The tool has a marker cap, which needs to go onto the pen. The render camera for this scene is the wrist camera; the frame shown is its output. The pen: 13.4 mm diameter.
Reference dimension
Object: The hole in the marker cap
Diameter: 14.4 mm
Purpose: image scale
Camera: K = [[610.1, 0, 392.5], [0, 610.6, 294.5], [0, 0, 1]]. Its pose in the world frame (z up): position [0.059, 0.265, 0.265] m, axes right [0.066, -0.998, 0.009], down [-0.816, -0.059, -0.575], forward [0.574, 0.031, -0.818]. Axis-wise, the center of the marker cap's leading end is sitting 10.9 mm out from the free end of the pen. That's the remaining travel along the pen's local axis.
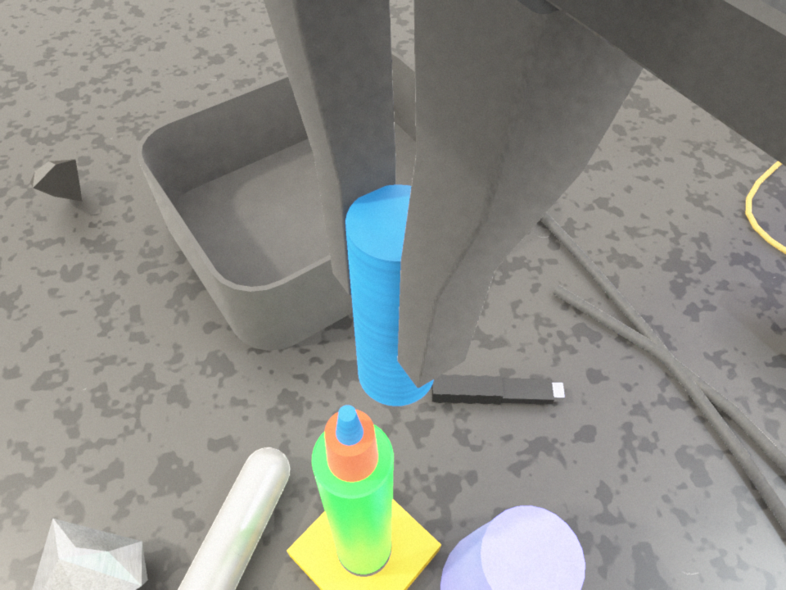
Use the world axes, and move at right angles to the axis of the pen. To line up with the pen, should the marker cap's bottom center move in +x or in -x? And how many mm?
-x, 5 mm
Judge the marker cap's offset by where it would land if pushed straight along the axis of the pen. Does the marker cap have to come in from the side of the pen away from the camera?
Yes
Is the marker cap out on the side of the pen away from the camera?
Yes
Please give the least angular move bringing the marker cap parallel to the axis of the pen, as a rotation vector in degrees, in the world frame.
[1, -2, 0]
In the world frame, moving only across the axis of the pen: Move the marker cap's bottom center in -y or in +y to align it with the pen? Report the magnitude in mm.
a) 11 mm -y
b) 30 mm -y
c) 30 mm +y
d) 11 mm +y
d
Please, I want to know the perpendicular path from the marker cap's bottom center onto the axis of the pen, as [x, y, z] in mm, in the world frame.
[-5.3, 10.6, 0.0]
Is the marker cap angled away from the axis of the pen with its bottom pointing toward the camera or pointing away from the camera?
Toward
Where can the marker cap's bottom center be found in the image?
x=396, y=372
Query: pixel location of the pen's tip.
x=347, y=413
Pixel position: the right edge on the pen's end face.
x=356, y=412
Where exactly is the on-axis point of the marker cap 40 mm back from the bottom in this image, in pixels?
x=398, y=247
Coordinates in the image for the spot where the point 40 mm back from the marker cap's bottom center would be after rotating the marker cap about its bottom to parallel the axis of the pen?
x=399, y=255
